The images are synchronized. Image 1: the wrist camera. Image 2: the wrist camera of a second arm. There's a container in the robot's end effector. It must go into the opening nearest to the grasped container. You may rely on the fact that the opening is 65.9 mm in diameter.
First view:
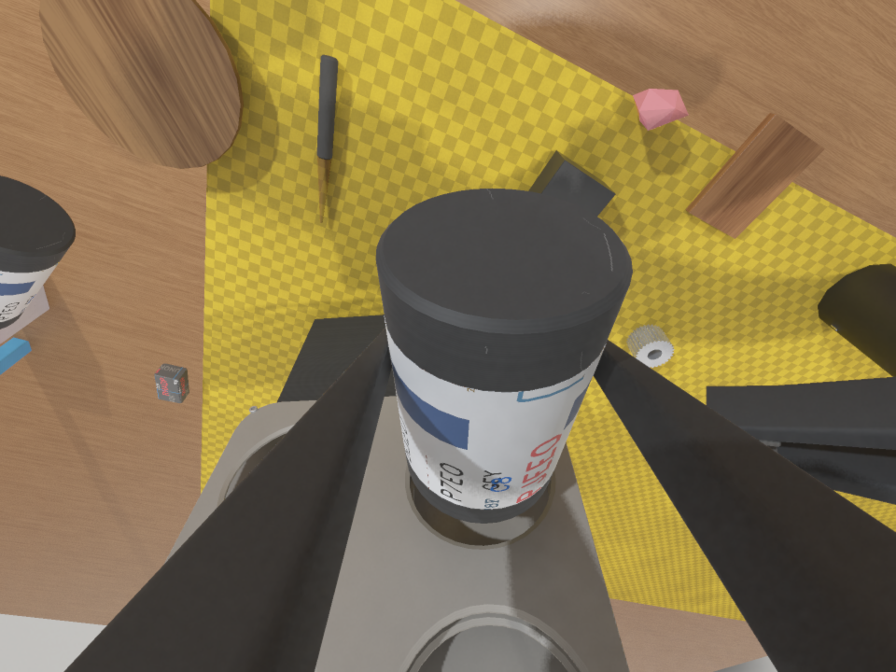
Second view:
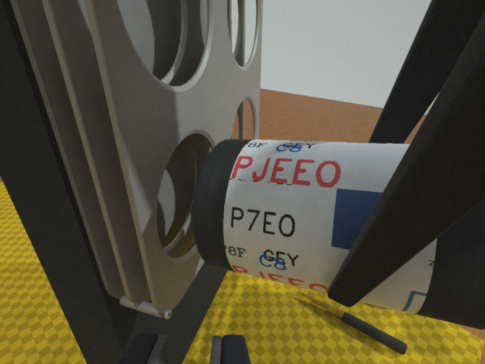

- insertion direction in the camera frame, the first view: [0.08, 0.78, 0.62]
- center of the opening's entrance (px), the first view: (478, 471)
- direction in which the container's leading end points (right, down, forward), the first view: [0.00, 0.71, 0.70]
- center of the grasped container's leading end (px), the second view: (224, 201)
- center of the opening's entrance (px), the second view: (195, 196)
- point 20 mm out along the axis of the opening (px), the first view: (477, 445)
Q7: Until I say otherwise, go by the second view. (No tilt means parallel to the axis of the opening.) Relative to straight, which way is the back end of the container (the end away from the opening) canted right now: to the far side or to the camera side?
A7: Camera side
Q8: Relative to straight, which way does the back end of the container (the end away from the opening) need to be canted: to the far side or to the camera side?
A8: Far side
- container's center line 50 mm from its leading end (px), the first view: (486, 378)
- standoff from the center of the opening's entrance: 17 mm
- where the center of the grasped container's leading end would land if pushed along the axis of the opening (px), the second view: (194, 196)
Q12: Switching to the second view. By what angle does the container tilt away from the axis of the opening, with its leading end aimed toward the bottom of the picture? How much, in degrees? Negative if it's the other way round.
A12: +2
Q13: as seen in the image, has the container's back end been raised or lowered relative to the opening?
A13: it's been raised.
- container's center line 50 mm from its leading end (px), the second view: (325, 215)
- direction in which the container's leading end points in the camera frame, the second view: [-0.92, -0.09, 0.38]
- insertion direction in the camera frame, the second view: [-0.95, -0.15, 0.27]
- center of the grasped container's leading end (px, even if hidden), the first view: (478, 449)
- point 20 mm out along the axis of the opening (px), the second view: (230, 202)
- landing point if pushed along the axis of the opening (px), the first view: (480, 471)
